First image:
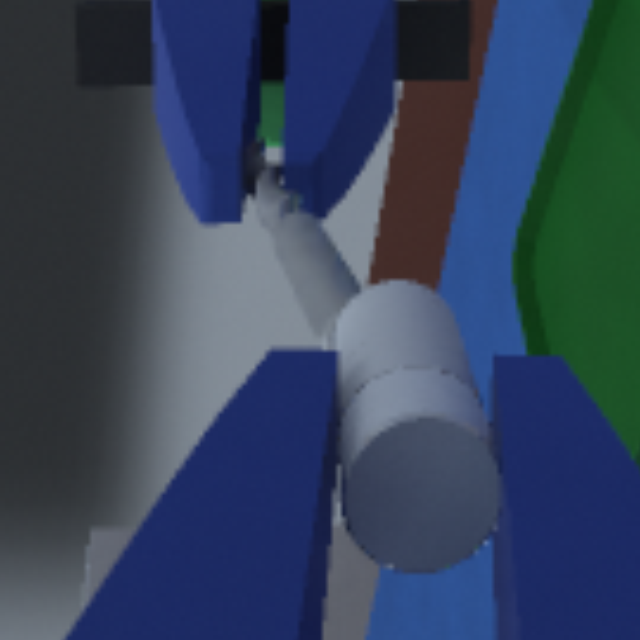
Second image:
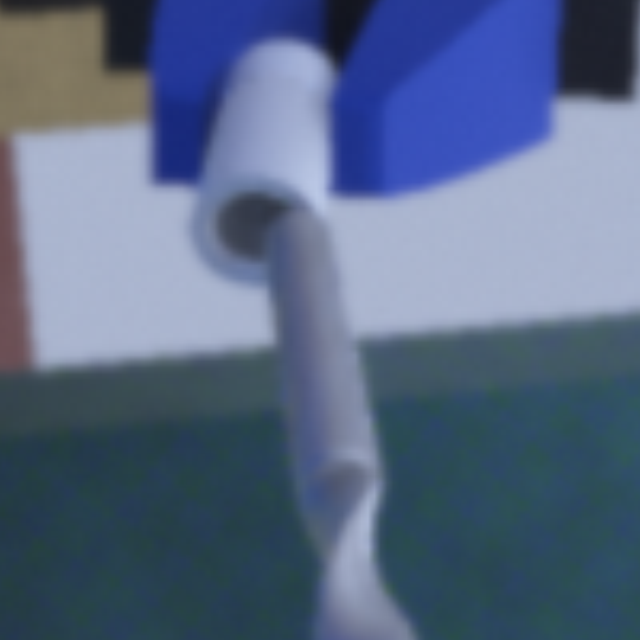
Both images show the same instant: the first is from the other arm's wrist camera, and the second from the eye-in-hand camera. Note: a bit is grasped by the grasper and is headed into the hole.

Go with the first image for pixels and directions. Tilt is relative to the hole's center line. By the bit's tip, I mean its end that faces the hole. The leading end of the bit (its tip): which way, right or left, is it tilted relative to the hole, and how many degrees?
Right, 10°
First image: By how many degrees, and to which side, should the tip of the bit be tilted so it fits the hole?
10° to the left
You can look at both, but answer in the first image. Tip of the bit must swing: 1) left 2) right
1
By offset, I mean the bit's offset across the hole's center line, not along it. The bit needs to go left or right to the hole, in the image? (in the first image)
Right
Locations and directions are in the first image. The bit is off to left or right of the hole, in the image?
Left
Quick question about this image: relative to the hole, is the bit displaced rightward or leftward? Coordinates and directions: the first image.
It's displaced leftward.
